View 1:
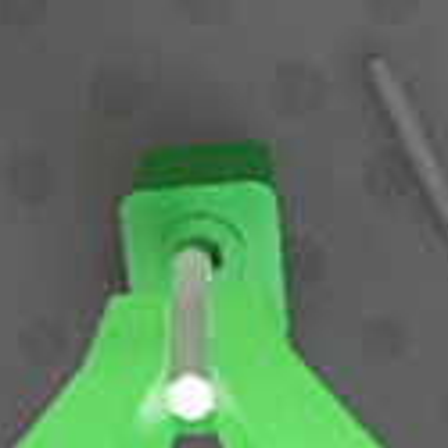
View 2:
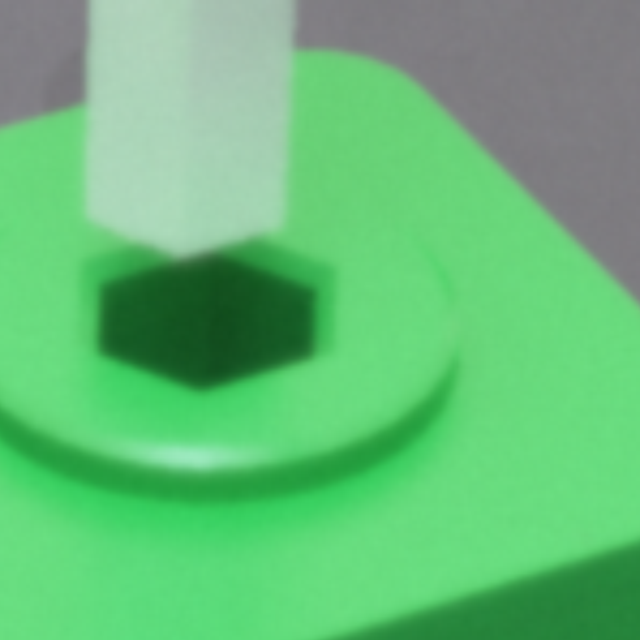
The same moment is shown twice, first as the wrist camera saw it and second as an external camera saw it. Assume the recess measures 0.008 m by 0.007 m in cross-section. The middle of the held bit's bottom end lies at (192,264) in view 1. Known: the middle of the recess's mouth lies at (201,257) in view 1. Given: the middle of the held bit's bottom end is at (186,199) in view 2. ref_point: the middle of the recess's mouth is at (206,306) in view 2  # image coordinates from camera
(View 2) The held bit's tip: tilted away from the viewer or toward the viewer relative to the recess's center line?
Away
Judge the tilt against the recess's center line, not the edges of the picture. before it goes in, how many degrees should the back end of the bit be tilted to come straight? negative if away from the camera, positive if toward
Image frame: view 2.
-2°
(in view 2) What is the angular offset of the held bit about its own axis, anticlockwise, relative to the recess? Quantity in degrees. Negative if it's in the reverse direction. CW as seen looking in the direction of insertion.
0
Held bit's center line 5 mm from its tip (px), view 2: (190,68)
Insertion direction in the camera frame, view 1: [0.00, -0.24, 0.97]
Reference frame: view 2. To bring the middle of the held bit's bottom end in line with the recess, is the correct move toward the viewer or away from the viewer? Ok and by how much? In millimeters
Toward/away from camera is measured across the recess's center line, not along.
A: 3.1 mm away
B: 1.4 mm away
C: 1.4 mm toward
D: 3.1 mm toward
C
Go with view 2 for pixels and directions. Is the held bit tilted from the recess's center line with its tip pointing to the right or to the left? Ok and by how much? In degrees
Left, 1°
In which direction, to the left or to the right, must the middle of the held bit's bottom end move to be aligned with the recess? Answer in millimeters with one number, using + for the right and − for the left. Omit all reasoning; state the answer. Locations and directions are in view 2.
0.7
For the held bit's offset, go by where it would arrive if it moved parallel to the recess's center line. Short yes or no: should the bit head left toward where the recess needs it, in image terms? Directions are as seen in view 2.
No
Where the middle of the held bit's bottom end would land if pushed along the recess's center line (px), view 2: (184,280)
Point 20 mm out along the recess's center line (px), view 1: (196,298)
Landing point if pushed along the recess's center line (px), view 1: (192,258)
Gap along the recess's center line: 3.1 mm
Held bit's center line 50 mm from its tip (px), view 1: (190,388)
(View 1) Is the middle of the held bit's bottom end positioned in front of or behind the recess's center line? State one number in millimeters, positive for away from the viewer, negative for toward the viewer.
0.3
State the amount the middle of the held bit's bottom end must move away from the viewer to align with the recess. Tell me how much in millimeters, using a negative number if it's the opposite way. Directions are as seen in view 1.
-0.3
